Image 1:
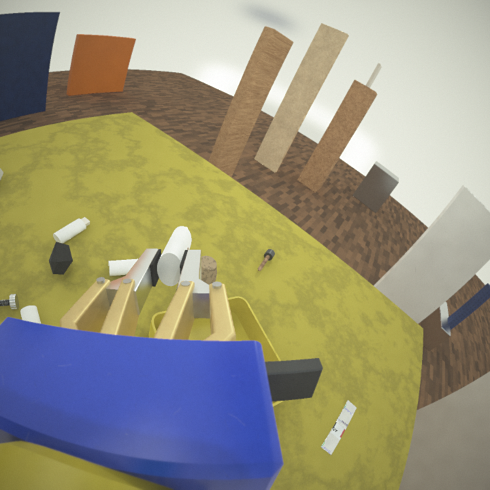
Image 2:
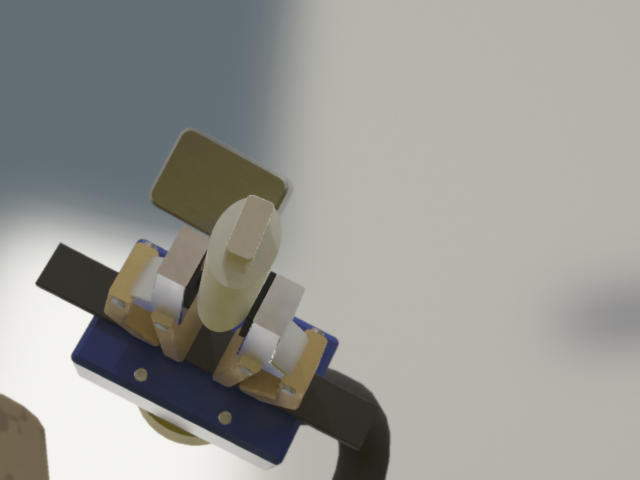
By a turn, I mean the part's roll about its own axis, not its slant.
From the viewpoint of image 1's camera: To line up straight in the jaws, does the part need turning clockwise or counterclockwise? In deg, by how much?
counterclockwise, 5°
